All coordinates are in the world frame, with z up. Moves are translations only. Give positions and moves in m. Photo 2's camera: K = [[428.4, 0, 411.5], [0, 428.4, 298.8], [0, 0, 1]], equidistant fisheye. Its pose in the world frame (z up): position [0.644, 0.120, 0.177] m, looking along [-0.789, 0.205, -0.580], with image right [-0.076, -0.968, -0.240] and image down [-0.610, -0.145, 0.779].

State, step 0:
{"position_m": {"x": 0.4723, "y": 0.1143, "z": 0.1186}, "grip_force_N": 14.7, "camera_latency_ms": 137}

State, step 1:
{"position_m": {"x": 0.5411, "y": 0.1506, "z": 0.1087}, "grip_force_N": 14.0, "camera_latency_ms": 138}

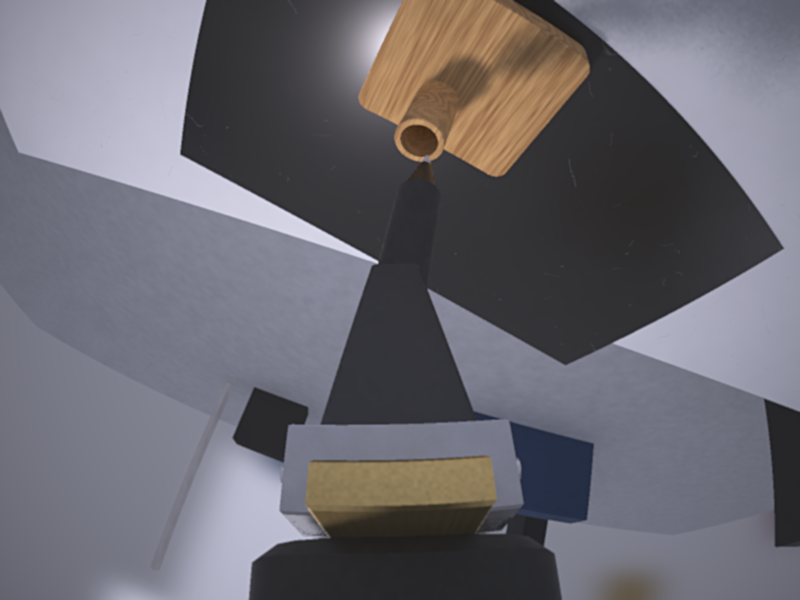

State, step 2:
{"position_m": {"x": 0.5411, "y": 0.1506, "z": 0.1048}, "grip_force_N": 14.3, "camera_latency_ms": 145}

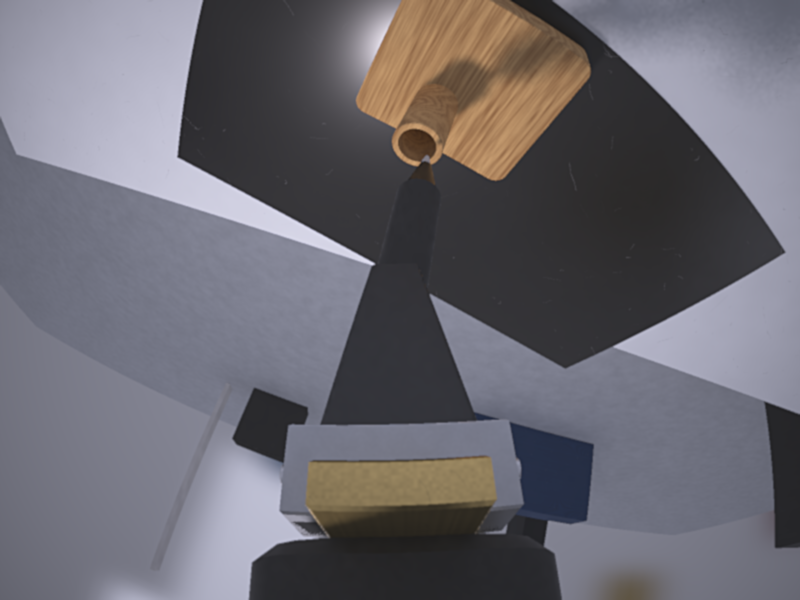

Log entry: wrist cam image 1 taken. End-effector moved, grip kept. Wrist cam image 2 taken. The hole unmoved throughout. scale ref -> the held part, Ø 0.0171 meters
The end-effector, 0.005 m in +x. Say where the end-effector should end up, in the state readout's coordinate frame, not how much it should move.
{"x": 0.5461, "y": 0.1506, "z": 0.1048}
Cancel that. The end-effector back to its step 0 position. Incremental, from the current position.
{"x": -0.0688, "y": -0.0363, "z": 0.0138}
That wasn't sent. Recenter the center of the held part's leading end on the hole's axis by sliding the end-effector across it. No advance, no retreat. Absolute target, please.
{"x": 0.5416, "y": 0.1568, "z": 0.1048}
